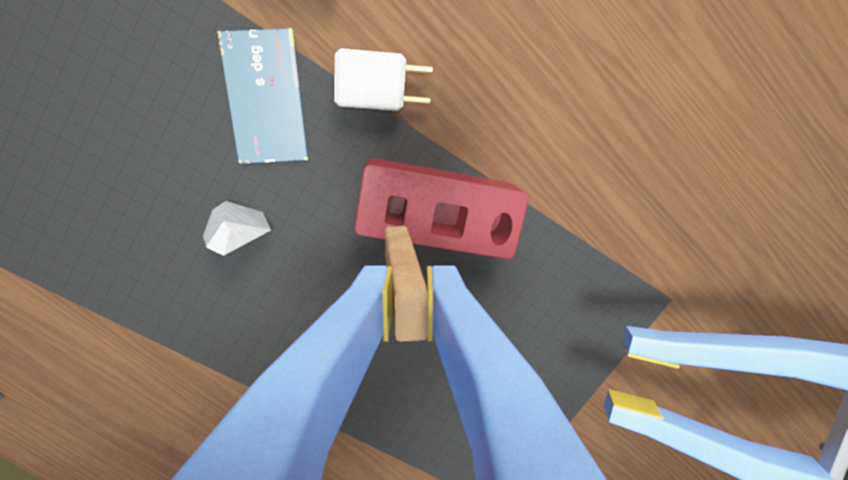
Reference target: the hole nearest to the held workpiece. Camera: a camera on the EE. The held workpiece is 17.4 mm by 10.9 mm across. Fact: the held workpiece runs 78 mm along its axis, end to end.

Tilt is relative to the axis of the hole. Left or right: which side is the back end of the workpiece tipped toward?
Right
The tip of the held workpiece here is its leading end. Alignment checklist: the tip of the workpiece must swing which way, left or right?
right
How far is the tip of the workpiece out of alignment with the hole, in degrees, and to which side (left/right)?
4 degrees, left
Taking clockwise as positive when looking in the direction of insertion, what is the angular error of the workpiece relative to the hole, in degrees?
-10°
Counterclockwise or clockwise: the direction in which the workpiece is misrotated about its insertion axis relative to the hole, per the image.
counterclockwise
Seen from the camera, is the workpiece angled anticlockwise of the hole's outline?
Yes
